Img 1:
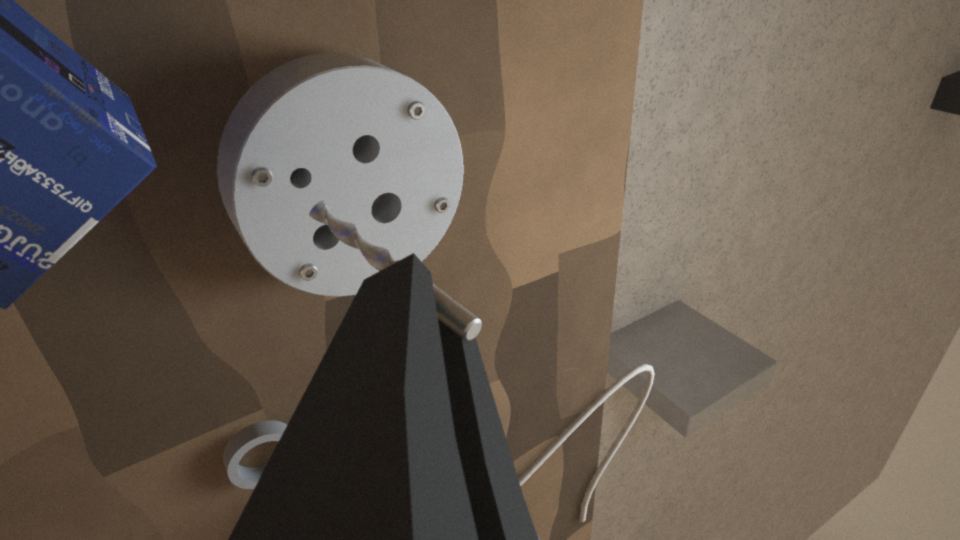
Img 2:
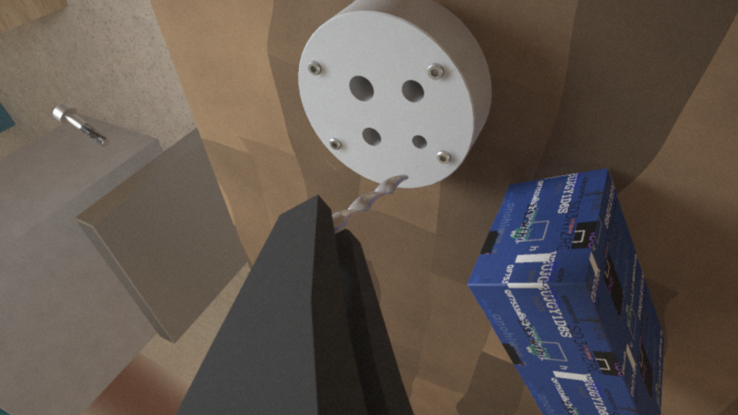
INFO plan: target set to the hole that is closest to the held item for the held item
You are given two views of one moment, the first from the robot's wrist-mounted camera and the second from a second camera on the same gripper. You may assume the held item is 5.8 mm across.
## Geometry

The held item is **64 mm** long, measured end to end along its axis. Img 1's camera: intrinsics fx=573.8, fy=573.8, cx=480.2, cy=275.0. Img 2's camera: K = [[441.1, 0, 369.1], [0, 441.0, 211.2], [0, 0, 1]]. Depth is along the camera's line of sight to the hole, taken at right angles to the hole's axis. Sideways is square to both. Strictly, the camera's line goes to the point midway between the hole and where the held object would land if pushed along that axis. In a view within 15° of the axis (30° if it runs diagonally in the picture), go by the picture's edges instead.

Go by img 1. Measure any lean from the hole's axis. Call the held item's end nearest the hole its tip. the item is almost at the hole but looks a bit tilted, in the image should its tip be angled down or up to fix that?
its tip should be angled down.

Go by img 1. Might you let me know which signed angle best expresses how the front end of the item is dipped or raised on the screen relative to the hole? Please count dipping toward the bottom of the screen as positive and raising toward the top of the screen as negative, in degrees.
-7.8°

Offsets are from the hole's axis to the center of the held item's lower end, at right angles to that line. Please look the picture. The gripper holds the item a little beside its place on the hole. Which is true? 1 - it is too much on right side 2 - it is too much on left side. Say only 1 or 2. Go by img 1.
2

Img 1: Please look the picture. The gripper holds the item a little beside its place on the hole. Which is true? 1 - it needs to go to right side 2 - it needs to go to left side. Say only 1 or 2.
1

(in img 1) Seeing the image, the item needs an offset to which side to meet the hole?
The right

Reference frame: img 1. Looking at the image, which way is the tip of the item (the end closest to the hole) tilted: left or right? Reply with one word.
left
